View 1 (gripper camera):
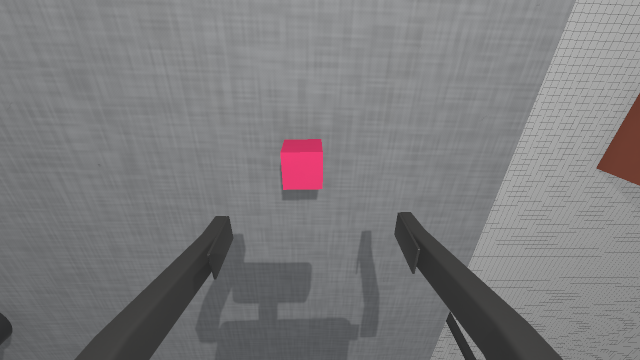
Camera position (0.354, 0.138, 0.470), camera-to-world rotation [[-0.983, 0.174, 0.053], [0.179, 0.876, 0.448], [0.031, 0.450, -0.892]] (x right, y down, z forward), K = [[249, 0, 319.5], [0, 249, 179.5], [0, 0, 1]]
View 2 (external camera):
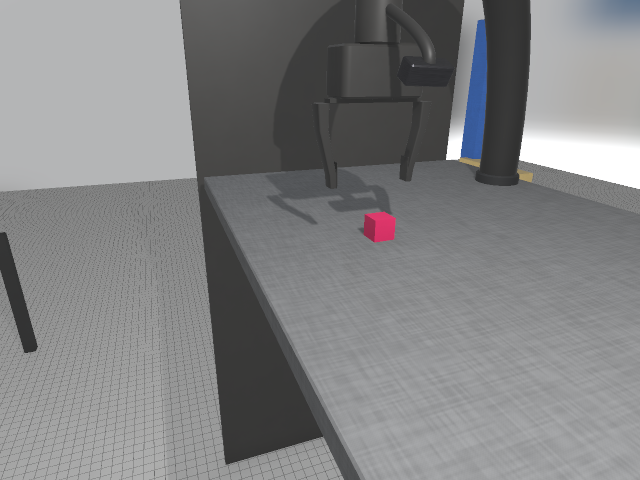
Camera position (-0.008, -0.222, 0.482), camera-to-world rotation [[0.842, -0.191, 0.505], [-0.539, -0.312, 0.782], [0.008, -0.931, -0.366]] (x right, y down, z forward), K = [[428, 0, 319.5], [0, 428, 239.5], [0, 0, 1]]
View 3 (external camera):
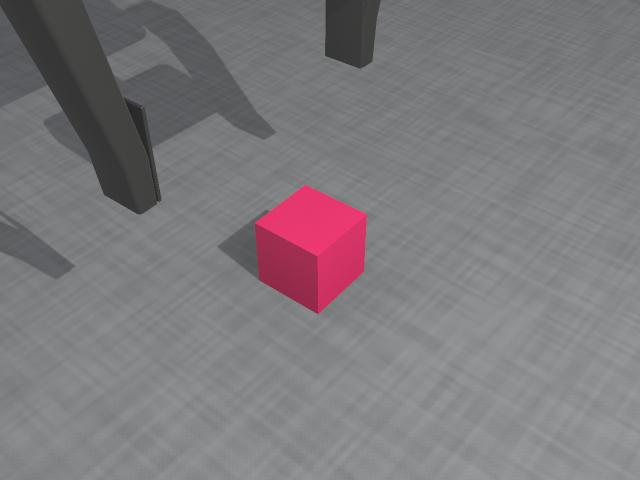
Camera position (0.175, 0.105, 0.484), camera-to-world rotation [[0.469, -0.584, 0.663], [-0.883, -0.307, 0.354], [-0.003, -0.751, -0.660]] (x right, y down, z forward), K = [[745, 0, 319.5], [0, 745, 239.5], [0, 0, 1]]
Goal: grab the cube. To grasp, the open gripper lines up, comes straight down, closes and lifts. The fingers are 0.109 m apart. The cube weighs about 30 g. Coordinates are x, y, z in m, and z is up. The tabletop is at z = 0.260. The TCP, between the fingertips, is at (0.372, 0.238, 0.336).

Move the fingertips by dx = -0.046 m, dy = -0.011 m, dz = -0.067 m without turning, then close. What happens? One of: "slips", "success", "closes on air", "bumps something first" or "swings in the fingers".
bumps something first

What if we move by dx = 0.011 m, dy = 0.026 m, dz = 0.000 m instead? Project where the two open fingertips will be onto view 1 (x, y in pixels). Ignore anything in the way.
(228, 258) and (381, 254)

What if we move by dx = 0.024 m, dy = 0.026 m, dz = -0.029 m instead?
(223, 235) and (356, 232)

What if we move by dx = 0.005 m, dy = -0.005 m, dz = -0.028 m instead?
(233, 199) and (377, 196)

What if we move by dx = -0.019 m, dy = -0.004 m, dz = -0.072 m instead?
(272, 171) and (392, 169)

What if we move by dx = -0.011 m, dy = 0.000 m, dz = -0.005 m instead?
(249, 219) and (409, 216)

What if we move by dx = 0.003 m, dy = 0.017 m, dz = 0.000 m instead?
(235, 247) and (392, 243)
